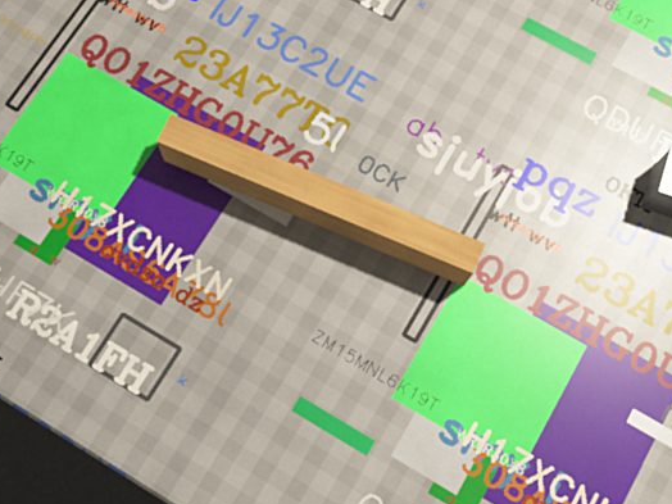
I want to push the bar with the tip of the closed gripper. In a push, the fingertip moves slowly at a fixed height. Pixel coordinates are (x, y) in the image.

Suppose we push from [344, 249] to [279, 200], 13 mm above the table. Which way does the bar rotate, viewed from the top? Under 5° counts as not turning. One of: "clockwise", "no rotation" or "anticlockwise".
no rotation
